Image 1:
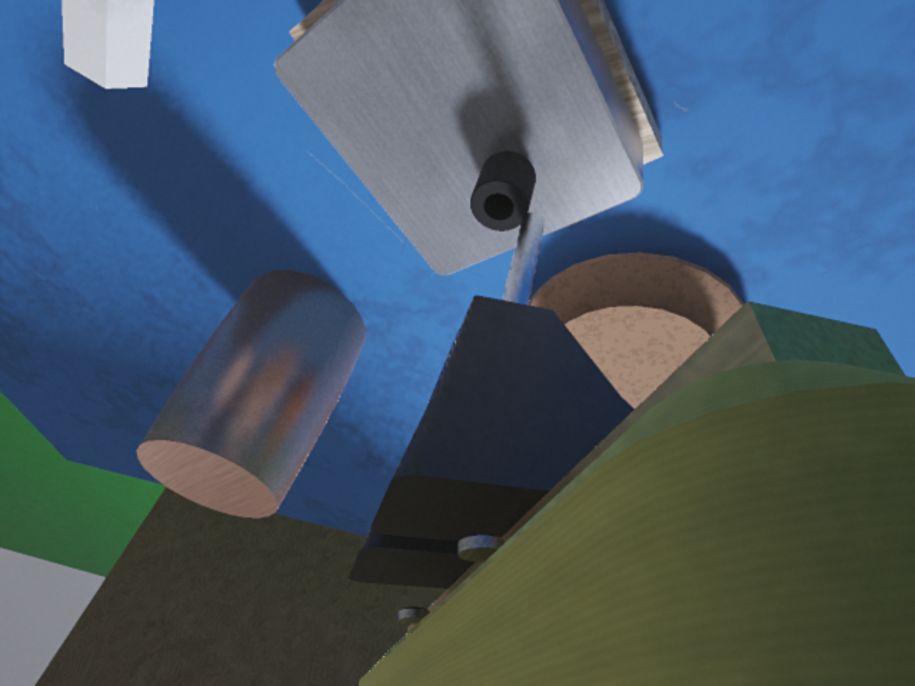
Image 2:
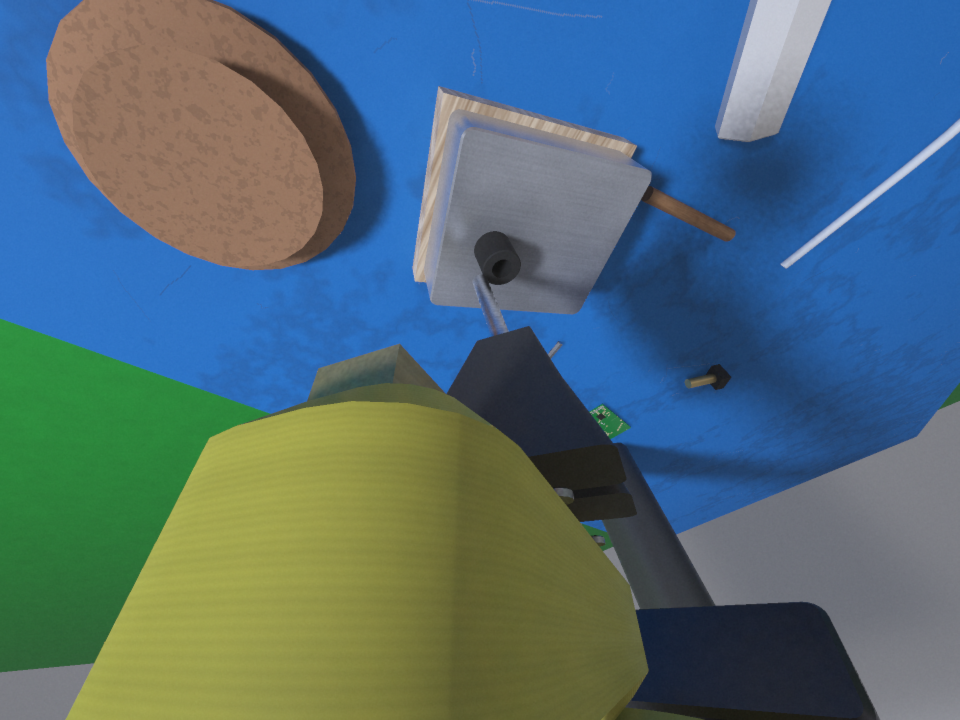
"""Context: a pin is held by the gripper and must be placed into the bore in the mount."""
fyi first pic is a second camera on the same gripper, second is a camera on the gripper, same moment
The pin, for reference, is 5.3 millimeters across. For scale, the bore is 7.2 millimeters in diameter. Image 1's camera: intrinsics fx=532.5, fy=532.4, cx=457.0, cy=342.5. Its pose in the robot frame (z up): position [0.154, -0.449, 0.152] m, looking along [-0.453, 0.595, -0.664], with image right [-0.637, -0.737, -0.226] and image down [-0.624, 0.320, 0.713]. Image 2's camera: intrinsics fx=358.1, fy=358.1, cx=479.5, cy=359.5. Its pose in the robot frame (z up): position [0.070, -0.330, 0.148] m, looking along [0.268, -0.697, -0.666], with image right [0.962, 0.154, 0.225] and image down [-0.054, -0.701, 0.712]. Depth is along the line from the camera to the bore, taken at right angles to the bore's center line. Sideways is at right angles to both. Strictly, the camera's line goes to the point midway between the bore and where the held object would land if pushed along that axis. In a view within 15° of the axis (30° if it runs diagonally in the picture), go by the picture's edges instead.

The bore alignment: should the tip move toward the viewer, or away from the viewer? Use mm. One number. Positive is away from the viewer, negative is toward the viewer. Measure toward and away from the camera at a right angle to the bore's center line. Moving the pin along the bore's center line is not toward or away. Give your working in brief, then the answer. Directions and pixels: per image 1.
Image 1: tip at (533, 221), bore at (498, 207)
Image 2: tip at (479, 280), bore at (502, 268)
Let g be the gap along the axis, d the offset away from image 1's camera, and s the offset to the right in image 1
s ≈ 8.6 mm
In image 1 it looks 0.6 mm out along the axis: 0.55 g + 0.83 d - 0.05 s = 0.6
In image 2 it looks 0.0 mm out along the axis: 0.59 g - 0.8 d + 0.09 s = 0.0
Solving: g = 0.2 mm, d = 1.1 mm
Final answer: -1.1
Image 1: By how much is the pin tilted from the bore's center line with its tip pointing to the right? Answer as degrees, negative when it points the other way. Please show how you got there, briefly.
Tip at (533, 221)
20 mm back along its center line: (520, 276)
If it were straight, that would be at (520, 275)
The difference has a component of 0.8 px to the right
At about 4.84 px/mm, that's 0.8 / 4.84 = 0.2 mm
Its tail end leans asin(0.2 / 20) = 1° that way, so its tip points to the left
Final answer: -1
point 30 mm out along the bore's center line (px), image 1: (471, 291)
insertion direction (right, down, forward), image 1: [0.23, -0.71, 0.66]
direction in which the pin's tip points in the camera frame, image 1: [0.22, -0.73, 0.65]
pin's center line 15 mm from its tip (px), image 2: (489, 306)
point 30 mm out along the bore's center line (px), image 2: (529, 325)
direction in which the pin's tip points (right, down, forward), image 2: [-0.21, -0.71, 0.67]
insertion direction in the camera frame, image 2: [-0.23, -0.71, 0.67]
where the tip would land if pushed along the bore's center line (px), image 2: (479, 280)
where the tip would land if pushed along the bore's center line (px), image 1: (533, 220)
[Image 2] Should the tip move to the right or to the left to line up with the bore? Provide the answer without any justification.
right
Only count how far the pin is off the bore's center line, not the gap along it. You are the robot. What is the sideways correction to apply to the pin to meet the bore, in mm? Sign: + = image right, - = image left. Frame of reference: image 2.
+8.6 mm
